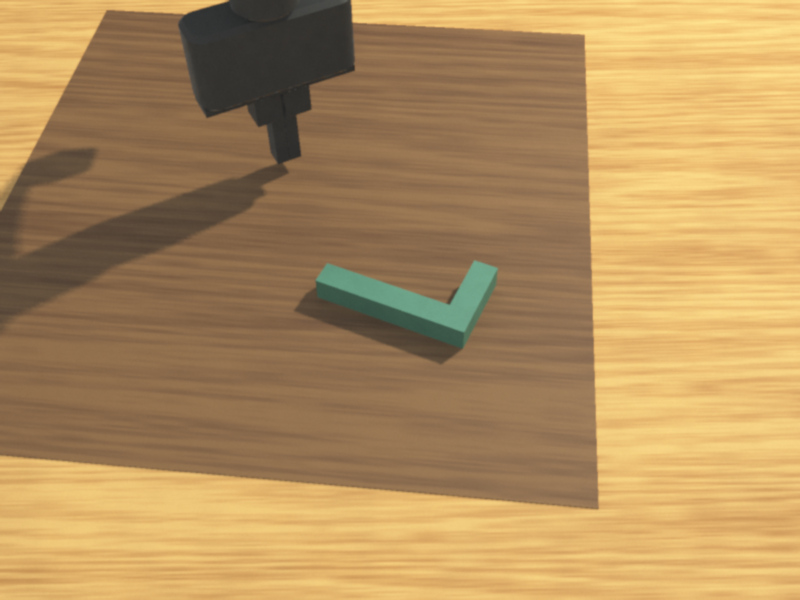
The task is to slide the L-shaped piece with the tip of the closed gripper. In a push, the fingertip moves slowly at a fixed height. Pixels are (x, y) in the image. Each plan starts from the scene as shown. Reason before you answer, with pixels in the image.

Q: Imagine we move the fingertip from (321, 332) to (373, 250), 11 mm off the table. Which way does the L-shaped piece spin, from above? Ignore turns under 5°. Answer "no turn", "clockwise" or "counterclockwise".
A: Center of mass: (416, 302)
Looking along the push, its line passes 44 mm left of the center of mass.
Pushing on the left turns it clockwise.
Answer: clockwise

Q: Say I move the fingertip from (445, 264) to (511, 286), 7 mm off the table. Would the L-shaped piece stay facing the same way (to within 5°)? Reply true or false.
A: Center of mass: (416, 302)
Looking along the push, its line passes 39 mm left of the center of mass.
Pushing on the left turns it clockwise.
Answer: false

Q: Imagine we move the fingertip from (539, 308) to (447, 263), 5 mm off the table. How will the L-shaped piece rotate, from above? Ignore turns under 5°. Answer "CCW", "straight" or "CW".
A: Center of mass: (416, 302)
Looking along the push, its line passes 42 mm right of the center of mass.
Pushing on the right turns it counterclockwise.
Answer: CCW

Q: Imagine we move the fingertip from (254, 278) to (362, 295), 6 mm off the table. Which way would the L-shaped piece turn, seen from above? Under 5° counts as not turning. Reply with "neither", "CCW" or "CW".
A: Center of mass: (416, 302)
The line of the push goes through the center of mass.
That leaves almost no lever to turn it.
Answer: neither

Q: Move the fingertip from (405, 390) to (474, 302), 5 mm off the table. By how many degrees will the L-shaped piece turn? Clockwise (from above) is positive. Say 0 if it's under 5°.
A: Center of mass: (416, 302)
Looking along the push, its line passes 30 mm right of the center of mass.
Pushing on the right turns it counterclockwise.
Answer: -36

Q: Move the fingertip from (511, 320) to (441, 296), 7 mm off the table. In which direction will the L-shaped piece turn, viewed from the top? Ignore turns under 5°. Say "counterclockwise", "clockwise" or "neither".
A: Center of mass: (416, 302)
Looking along the push, its line passes 12 mm right of the center of mass.
Pushing on the right turns it counterclockwise.
Answer: counterclockwise
